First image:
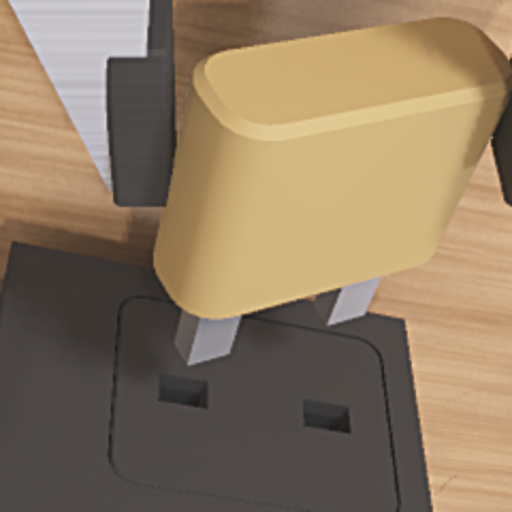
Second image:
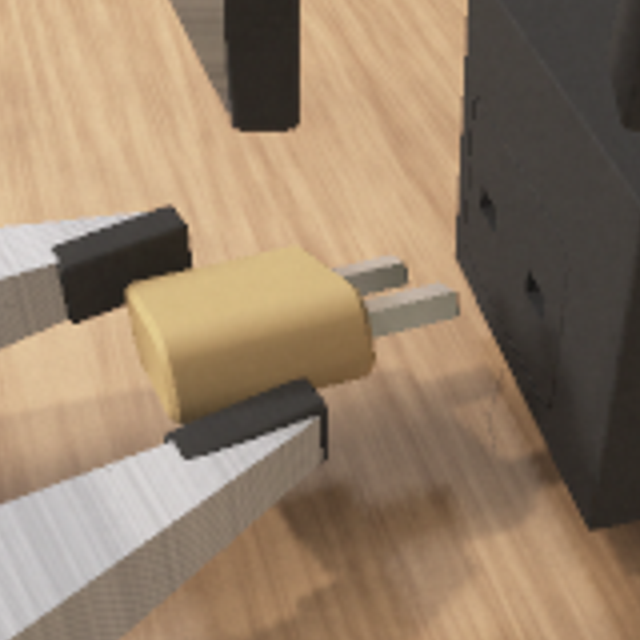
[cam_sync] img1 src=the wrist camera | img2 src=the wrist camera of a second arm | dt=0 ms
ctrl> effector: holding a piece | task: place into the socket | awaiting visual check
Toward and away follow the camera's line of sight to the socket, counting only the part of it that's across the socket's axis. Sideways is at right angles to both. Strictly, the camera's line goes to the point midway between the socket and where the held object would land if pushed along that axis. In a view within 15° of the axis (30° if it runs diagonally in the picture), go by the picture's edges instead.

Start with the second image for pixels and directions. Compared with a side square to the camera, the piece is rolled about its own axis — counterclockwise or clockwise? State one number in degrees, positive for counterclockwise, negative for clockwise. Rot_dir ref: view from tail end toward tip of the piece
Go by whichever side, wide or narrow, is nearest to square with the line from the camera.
-17

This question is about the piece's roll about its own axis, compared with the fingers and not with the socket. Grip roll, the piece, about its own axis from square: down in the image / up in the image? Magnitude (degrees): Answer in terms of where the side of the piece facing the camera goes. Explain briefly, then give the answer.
Across its tip, its midline runs from (423, 270) to (427, 295)
Square in the fingers, that would run from (426, 273) to (425, 292)
So it's rolled about 27° up in the image
=> Up, 27 degrees

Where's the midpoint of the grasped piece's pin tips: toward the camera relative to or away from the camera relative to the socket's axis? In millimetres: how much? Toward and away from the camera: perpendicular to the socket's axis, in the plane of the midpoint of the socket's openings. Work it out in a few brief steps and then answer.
The second image: tip at (425, 283), socket at (510, 250)
The first image: tip at (271, 330), socket at (256, 403)
Let g be the gap along the axis, d the offset away from the second image's camera, and s the offset downward in the second image
s ≈ 2.6 mm
In the second image it looks 13.8 mm out along the axis: 0.95 g + 0.3 d = 13.8
In the first image it looks 9.8 mm out along the axis: 0.66 g + 0.69 d + 0.31 s = 9.8
Solving: g = 14.9 mm, d = -1.2 mm
=> Toward, 1.2 mm

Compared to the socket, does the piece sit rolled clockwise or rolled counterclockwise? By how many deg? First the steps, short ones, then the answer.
Across its tip, its midline runs from (423, 270) to (427, 295)
Matched to the socket, that would run from (426, 273) to (425, 292)
So it's rolled about 27° counterclockwise
=> Counterclockwise, 27 degrees

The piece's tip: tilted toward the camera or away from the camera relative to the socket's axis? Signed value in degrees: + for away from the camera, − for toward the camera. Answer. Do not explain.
4

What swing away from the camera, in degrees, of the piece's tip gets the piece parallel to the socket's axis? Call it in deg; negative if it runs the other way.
-4

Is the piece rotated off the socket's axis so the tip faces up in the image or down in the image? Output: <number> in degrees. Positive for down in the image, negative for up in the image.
-3

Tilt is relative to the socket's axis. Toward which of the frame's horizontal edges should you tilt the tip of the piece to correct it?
Toward the bottom edge
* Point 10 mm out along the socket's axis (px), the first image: (277, 362)
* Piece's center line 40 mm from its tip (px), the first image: (352, 101)
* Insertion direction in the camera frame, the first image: [-0.28, 0.62, 0.73]
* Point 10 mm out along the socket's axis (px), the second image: (450, 261)
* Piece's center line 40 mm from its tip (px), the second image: (177, 343)
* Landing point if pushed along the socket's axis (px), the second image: (515, 266)
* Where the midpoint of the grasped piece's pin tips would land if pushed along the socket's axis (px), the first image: (239, 394)
